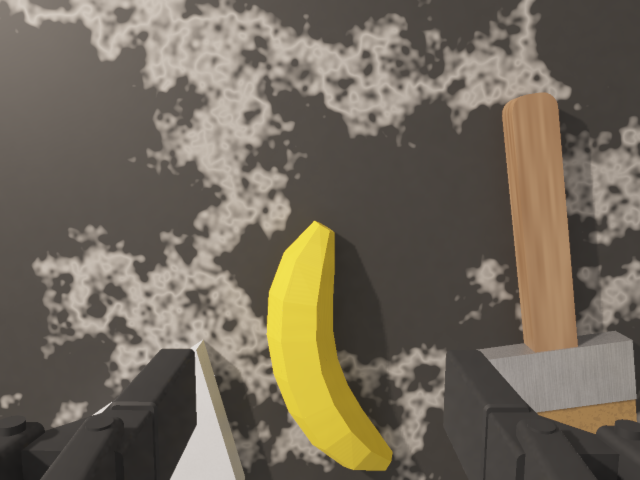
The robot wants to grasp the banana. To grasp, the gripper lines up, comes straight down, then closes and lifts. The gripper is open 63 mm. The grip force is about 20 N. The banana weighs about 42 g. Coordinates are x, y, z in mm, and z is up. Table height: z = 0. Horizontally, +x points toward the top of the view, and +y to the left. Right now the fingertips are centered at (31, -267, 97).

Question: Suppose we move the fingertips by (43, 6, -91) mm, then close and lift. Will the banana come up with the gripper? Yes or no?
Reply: No

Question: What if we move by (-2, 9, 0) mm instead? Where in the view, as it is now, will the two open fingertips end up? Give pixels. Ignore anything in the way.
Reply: (163, 397) and (410, 398)

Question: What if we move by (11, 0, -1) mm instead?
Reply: (196, 346) and (444, 347)

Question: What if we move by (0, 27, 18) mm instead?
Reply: (55, 421) and (340, 422)
